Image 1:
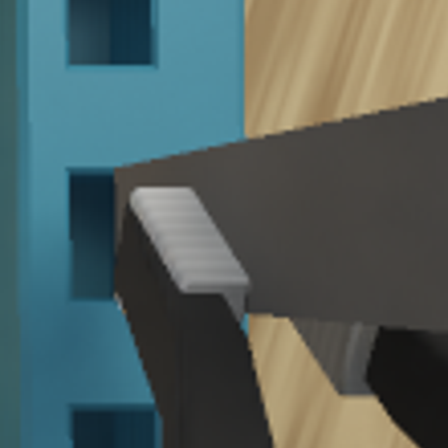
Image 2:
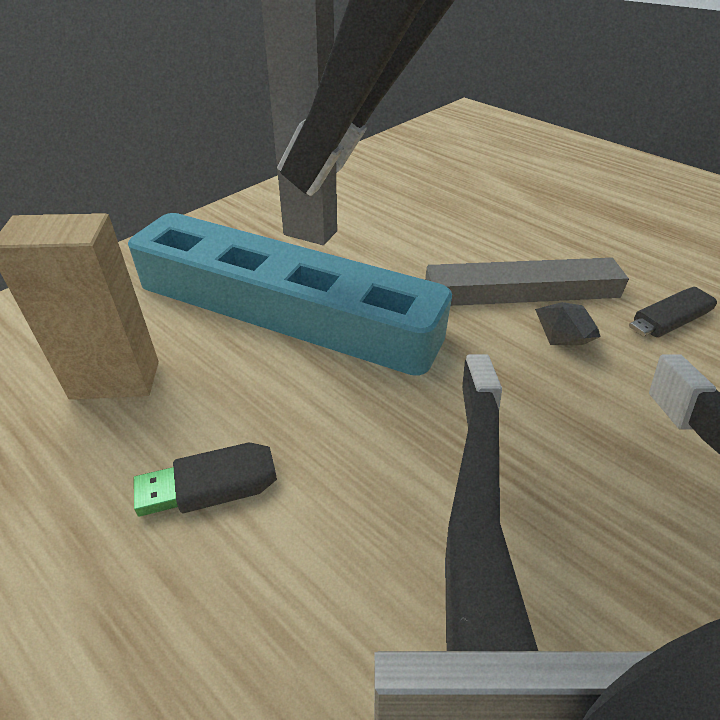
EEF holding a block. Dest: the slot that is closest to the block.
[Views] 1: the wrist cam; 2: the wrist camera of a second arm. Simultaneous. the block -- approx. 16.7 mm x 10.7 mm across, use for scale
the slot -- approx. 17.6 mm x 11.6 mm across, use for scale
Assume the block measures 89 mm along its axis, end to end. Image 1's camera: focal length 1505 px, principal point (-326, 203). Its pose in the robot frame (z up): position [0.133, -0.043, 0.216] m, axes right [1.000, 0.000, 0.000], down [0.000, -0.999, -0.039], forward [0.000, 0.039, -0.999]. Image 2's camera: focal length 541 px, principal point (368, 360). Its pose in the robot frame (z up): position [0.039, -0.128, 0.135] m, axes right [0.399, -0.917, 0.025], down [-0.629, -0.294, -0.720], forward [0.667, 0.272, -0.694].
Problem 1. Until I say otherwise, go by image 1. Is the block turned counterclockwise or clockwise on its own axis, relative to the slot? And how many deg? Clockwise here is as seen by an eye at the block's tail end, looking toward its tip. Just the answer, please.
0 degrees
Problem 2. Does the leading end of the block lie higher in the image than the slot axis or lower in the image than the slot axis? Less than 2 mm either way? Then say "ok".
ok
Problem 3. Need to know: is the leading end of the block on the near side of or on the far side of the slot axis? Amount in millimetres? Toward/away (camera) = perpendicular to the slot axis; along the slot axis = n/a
0.2 mm to the near side
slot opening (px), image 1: (113, 236)
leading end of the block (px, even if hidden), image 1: (156, 234)
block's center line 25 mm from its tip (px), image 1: (231, 230)
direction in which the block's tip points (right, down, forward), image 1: [0.00, 0.04, 1.00]
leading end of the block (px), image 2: (310, 234)
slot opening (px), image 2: (313, 276)
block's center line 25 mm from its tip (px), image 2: (307, 169)
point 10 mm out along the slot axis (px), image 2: (311, 255)
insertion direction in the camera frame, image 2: [-0.02, 0.72, 0.69]
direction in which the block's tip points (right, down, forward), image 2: [-0.03, 0.72, 0.69]
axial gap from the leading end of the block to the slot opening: 19.1 mm
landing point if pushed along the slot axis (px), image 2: (313, 277)
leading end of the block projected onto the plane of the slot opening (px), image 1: (112, 237)
